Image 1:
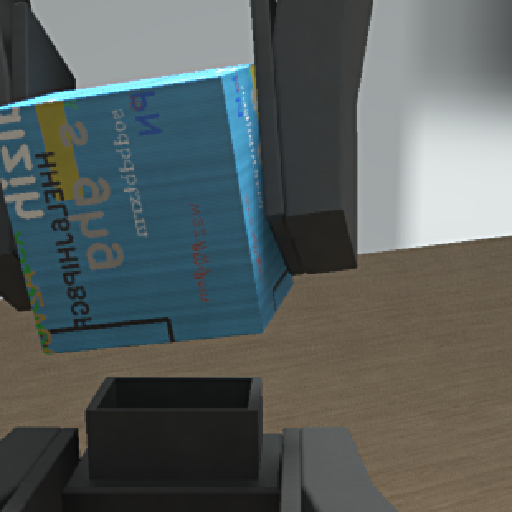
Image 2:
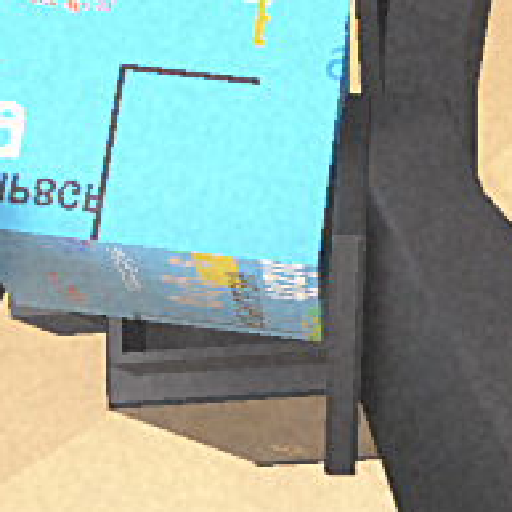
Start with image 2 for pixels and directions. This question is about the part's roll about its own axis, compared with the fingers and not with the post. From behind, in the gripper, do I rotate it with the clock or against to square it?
against

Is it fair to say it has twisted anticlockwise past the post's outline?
No

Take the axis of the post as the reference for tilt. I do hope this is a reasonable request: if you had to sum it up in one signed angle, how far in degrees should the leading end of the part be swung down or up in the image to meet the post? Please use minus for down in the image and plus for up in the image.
+3°

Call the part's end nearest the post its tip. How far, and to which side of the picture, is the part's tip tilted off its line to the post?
8° to the left

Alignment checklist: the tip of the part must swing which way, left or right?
right

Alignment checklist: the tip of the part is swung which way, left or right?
left

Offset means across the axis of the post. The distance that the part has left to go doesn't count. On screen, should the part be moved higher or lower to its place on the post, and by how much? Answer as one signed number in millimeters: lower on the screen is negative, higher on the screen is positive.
-4 mm

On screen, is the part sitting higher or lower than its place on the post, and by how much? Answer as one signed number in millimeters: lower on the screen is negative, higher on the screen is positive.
+4 mm

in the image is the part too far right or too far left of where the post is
too far left
